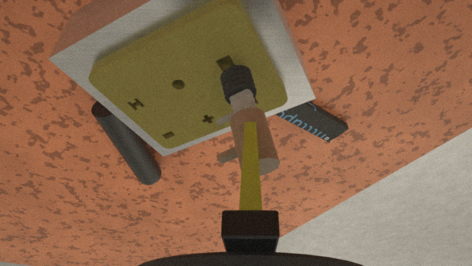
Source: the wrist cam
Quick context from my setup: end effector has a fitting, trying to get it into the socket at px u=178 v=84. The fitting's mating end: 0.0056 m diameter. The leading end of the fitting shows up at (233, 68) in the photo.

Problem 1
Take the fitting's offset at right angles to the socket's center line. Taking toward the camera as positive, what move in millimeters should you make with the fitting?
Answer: -12.9 mm
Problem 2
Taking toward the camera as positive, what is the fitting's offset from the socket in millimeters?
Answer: 12.9 mm
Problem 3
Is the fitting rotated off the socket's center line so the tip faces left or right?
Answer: Left
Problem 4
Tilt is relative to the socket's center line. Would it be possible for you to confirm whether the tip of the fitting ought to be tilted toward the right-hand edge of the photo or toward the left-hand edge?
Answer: It ought to be tilted toward the right-hand edge.
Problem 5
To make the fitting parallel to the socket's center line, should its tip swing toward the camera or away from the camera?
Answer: Away
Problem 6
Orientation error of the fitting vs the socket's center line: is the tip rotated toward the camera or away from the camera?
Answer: Toward
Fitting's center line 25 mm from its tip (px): (244, 109)
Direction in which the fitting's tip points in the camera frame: [-0.20, -0.83, 0.52]
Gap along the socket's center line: 2.0 mm
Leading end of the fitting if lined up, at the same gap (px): (178, 87)
